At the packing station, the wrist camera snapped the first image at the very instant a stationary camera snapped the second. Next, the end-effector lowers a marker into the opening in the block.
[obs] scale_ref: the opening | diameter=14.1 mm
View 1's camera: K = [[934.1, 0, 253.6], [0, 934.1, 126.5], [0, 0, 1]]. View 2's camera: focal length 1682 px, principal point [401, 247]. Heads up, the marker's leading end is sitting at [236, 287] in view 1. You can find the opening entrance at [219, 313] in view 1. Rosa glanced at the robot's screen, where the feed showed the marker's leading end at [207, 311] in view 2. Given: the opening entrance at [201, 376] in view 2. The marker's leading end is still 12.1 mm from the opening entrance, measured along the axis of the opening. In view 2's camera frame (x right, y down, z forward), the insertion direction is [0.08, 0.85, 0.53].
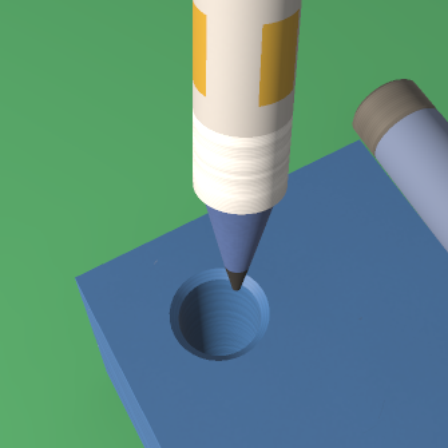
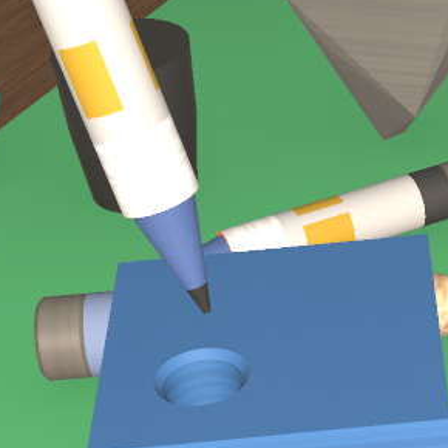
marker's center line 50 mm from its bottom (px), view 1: [246, 11]
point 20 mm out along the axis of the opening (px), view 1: [215, 256]
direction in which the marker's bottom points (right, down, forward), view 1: [-0.04, 0.80, 0.60]
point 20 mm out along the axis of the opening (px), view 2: [185, 281]
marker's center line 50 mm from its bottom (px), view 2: [97, 44]
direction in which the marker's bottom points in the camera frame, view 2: [0.32, 0.88, 0.36]
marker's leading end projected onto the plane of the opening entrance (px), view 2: [216, 368]
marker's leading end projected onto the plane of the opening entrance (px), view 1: [237, 319]
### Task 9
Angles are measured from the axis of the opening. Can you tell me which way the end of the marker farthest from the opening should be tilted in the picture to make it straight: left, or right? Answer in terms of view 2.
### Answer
Right
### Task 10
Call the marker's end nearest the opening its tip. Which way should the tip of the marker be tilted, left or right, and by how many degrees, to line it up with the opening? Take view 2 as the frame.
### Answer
Left, 12 degrees
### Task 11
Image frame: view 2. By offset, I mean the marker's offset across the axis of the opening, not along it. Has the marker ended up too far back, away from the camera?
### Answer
Yes
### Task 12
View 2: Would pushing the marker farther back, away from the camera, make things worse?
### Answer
Yes
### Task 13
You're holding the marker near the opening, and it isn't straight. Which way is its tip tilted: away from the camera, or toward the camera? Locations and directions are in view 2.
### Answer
toward
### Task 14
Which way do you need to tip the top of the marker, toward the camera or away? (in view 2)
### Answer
toward
